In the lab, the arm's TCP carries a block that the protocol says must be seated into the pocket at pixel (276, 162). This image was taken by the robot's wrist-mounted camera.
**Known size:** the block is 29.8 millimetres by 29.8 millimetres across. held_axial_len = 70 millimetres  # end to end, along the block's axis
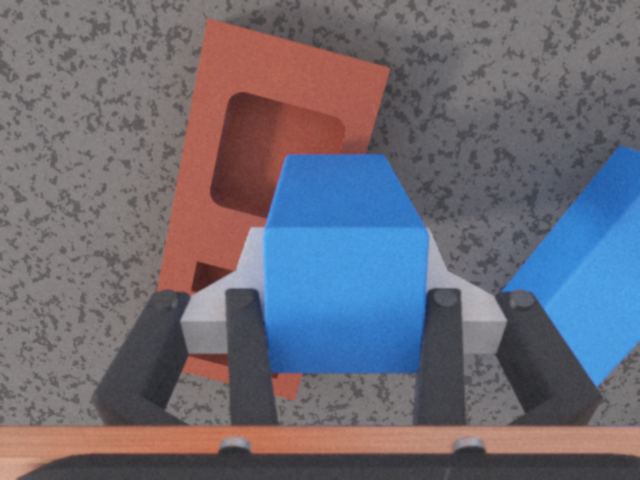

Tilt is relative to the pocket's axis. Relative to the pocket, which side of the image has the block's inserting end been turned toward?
Left

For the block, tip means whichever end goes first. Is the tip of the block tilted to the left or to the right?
The tip is tilted to the left.

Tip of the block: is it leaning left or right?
Left.

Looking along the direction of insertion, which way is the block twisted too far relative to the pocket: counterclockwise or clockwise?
counterclockwise

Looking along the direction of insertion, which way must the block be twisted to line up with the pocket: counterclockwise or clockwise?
clockwise

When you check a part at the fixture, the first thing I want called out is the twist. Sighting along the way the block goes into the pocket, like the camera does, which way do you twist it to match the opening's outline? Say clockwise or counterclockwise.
clockwise

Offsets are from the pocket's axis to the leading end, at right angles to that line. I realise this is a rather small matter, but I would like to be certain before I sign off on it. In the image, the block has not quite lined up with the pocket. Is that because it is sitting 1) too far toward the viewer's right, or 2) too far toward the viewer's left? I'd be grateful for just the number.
1

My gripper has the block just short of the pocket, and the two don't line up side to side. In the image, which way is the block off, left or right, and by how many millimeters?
Right, 18 mm

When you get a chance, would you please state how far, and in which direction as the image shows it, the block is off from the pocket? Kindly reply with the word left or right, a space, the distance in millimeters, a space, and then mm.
right 18 mm

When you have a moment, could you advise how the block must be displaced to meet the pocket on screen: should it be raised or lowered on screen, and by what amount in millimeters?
Raised, 12 mm

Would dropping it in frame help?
No
